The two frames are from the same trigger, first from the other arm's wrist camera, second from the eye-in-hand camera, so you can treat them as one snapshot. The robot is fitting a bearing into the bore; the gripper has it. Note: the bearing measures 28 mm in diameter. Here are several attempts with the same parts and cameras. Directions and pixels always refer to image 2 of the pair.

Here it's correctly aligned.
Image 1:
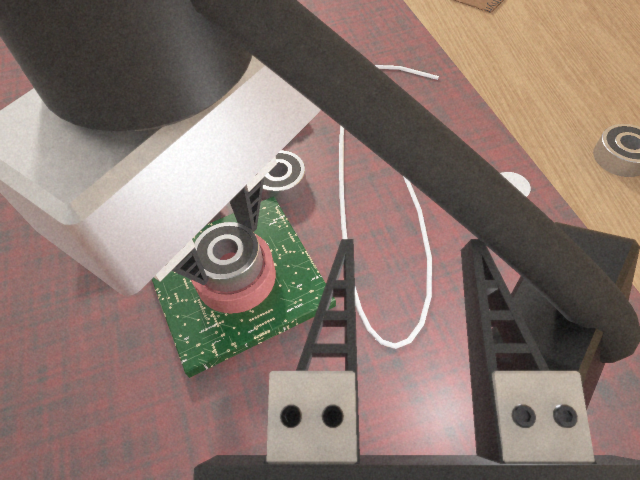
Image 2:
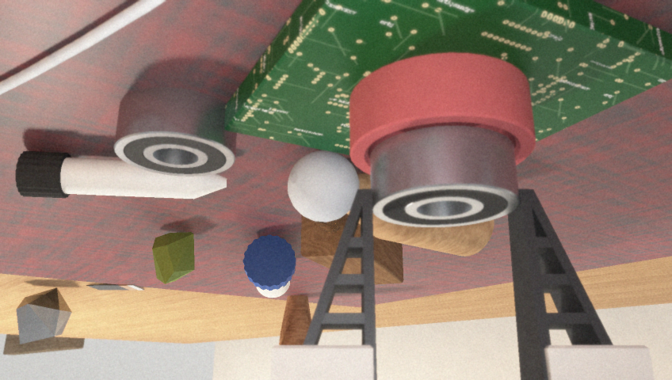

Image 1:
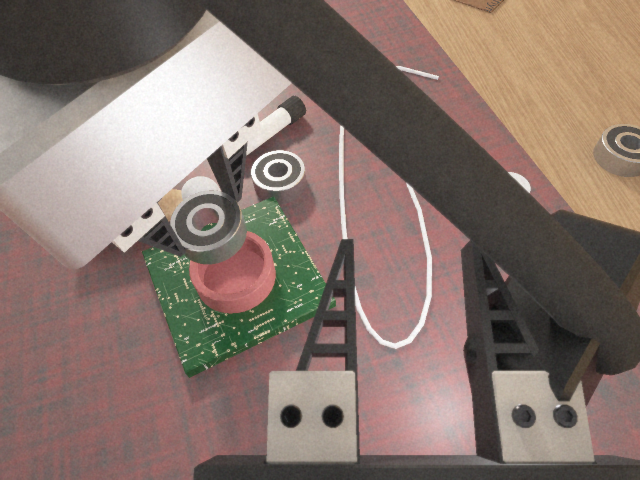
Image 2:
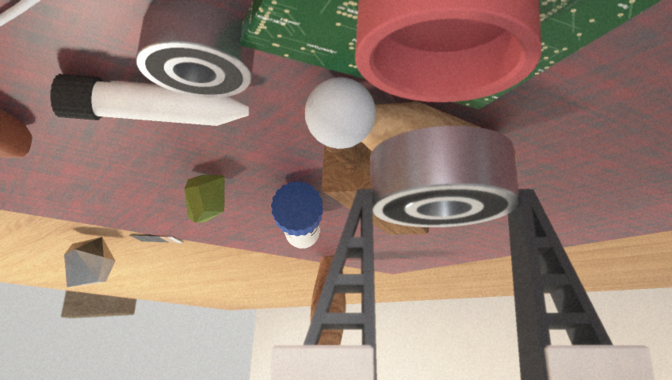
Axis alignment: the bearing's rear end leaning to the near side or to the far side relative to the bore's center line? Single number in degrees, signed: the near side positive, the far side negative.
1

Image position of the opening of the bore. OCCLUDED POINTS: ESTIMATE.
(445, 62)

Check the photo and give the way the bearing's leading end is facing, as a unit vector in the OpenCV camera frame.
[0.00, -0.95, 0.32]

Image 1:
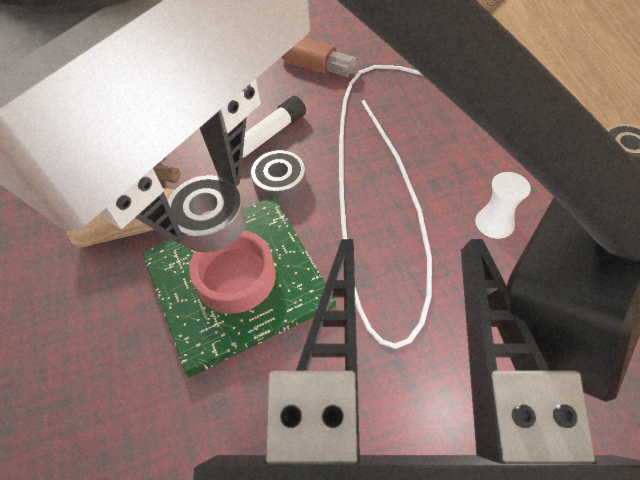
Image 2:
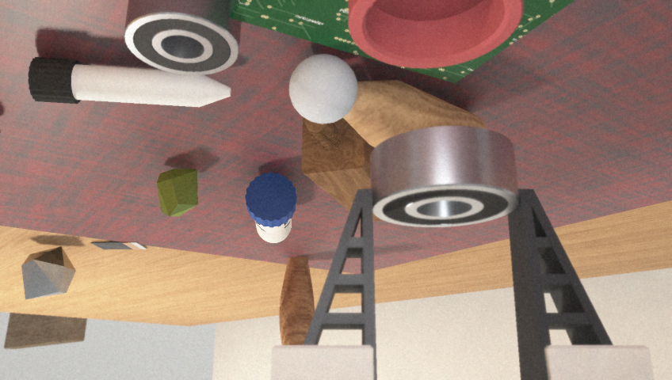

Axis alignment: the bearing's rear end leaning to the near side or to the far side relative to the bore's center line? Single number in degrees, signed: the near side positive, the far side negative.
0

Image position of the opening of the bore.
(434, 24)

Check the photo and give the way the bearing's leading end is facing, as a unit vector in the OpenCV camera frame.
[0.00, -0.95, 0.32]

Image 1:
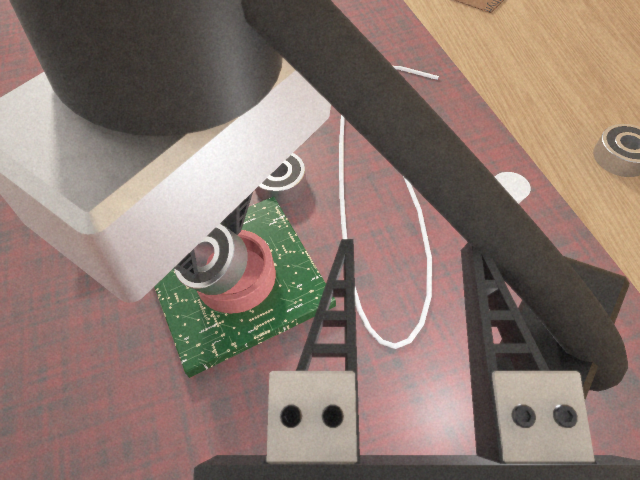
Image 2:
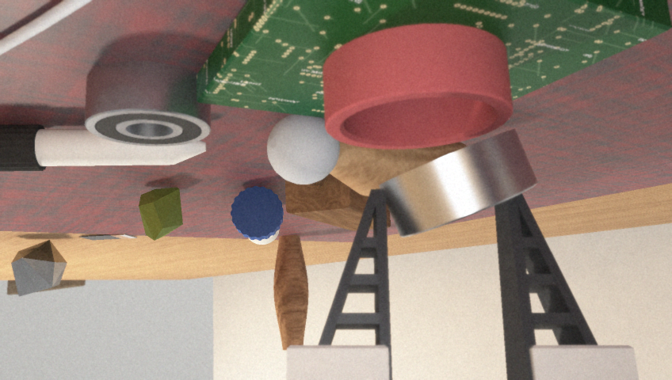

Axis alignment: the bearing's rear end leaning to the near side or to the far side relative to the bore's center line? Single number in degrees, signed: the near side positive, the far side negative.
-12

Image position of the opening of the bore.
(417, 124)

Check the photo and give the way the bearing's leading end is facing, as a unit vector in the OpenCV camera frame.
[-0.38, -0.92, 0.05]

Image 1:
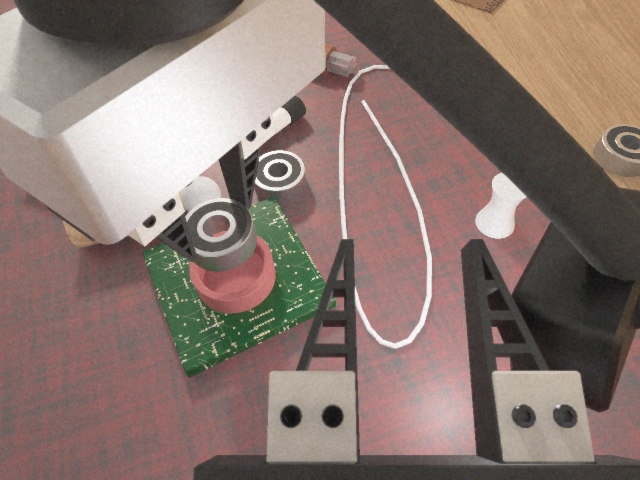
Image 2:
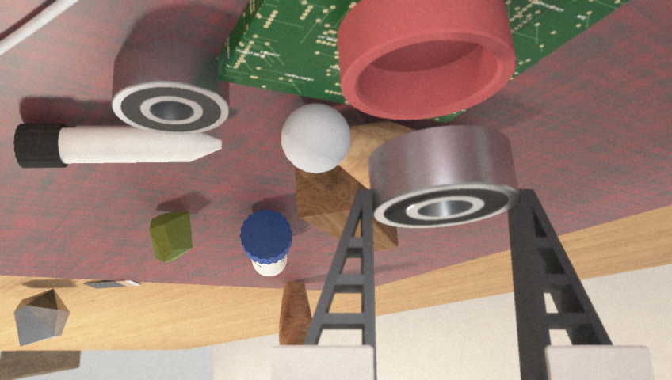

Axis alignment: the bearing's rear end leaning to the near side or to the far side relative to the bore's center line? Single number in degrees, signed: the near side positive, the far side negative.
0

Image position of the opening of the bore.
(427, 81)

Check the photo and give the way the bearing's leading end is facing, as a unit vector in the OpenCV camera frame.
[-0.07, -0.94, 0.32]

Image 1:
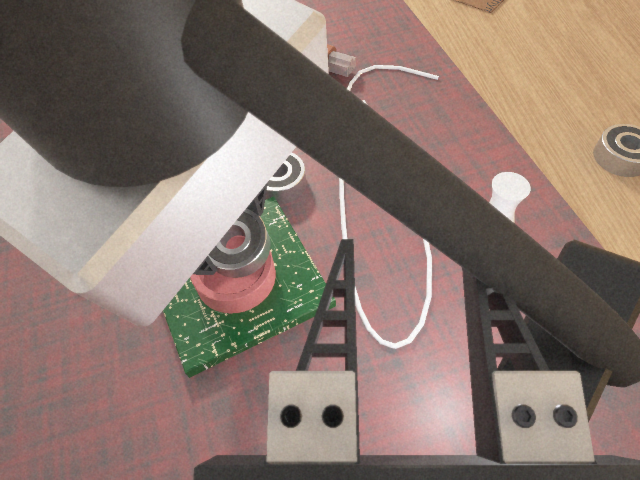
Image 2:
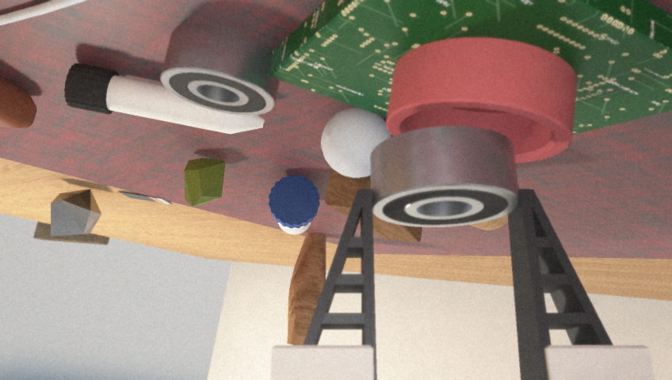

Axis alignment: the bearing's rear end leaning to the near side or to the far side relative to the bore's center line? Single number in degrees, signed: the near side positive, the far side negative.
5

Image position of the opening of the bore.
(474, 136)

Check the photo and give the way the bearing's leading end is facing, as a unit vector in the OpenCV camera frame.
[0.00, -0.95, 0.32]
